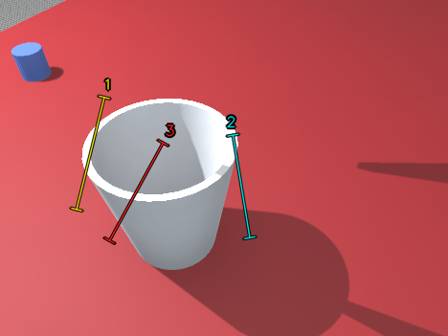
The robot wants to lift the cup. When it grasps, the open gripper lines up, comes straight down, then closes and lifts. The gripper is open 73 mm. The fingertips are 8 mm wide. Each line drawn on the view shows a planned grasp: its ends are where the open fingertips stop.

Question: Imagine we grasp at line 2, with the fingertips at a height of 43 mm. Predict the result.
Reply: It slips out as the fingers close.
